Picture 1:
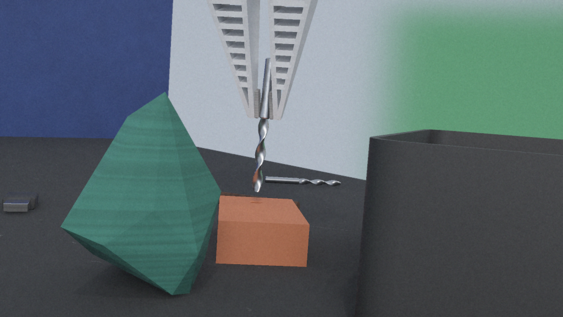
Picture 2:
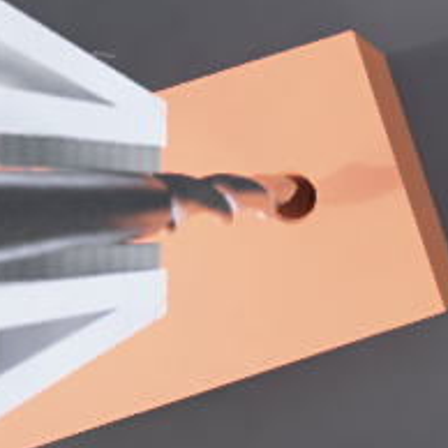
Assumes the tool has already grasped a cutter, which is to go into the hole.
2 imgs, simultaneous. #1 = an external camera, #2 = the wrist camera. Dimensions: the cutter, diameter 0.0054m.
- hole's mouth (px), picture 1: (255, 202)
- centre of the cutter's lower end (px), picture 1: (256, 191)
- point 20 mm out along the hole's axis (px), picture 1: (258, 162)
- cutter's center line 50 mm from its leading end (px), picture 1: (267, 91)
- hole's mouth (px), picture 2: (292, 196)
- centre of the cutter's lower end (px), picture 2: (277, 195)
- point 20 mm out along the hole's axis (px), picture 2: (228, 194)
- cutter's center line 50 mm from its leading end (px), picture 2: (44, 212)
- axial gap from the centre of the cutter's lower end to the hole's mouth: 0.55 cm
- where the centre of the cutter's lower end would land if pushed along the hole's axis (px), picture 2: (292, 196)
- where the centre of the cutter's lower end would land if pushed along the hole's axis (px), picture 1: (255, 202)
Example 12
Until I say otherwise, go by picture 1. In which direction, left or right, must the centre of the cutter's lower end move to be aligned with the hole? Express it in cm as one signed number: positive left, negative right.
0.00
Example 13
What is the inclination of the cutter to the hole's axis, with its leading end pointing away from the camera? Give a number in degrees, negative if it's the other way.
-2
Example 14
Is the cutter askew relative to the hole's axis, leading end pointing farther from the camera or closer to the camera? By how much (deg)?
closer, 2°
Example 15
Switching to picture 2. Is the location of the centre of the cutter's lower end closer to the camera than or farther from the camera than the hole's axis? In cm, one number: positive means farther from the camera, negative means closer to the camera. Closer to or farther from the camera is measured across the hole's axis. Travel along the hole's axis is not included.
0.00
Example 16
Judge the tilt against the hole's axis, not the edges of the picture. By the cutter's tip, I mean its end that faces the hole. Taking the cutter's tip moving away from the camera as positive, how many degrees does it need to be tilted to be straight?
-3°
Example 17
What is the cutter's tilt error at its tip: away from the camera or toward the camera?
The tip is off by 3° away from the camera.
